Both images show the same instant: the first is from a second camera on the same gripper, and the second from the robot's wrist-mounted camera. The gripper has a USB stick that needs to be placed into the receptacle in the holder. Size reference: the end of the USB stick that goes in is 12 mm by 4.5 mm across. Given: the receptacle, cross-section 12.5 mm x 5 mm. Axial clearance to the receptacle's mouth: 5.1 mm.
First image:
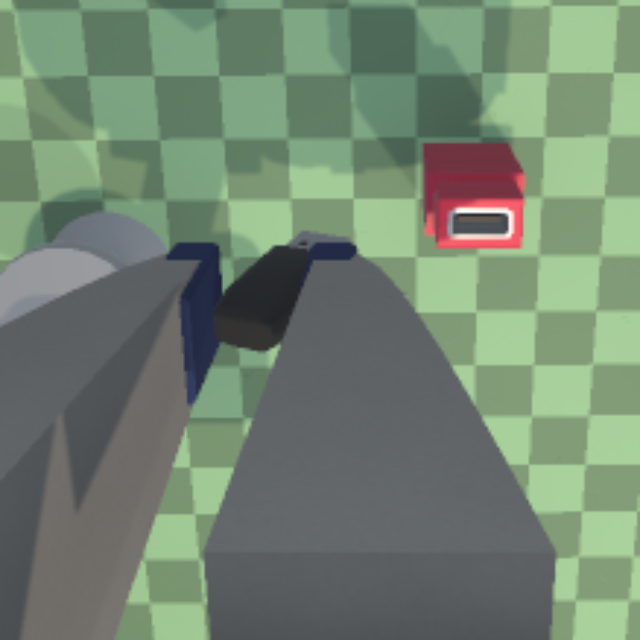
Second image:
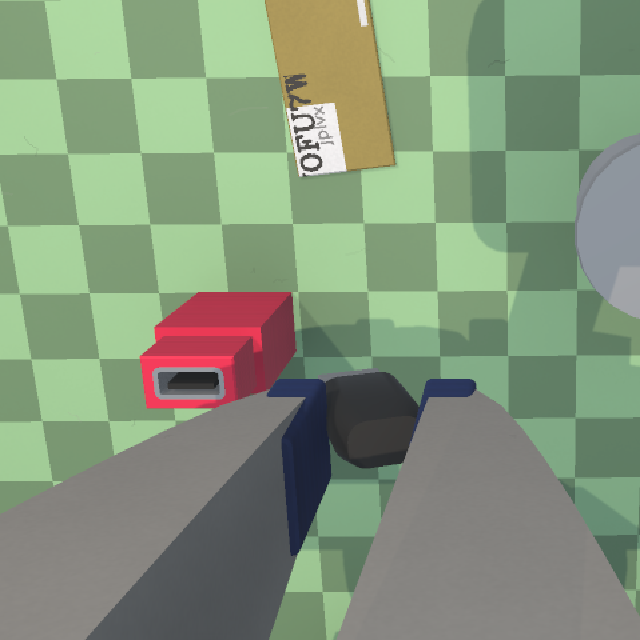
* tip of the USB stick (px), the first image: (326, 243)
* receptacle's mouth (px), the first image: (480, 224)
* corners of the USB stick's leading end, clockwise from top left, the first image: (301, 229), (351, 237), (352, 256), (303, 248)
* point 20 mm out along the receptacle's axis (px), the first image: (490, 259)
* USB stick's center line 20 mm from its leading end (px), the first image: (283, 287)
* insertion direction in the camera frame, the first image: [0.00, -0.28, 0.96]
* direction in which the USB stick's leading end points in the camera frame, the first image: [0.35, -0.34, 0.87]
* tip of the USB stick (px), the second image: (348, 381)
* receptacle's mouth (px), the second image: (189, 383)
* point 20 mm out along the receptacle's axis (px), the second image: (149, 425)
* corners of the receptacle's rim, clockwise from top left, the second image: (157, 372), (218, 372), (220, 394), (160, 394)
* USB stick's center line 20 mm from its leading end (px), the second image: (367, 412)
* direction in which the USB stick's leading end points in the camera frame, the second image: [-0.35, -0.18, 0.92]
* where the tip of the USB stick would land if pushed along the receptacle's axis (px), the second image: (353, 372)
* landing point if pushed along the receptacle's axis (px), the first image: (328, 234)

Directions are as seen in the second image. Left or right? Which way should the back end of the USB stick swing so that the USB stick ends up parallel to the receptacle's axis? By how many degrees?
left, 21°

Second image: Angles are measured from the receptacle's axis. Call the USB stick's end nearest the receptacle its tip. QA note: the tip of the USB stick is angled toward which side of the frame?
Left

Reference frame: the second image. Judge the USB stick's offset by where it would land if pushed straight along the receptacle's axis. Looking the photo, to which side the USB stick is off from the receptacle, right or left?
Right

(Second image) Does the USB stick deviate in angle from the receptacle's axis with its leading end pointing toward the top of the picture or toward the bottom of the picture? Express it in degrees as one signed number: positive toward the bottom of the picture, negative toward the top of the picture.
5

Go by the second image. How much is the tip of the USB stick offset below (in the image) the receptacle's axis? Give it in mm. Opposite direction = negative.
-2.5

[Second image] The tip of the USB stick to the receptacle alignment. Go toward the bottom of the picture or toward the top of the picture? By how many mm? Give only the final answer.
down, 2.5 mm

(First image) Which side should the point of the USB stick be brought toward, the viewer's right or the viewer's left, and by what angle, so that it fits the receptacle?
The viewer's left, 21°

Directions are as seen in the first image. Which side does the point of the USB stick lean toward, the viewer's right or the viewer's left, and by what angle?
The viewer's right, 21°

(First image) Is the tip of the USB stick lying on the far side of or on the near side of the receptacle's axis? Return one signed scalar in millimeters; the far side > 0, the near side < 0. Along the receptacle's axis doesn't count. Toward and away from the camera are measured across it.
1.3
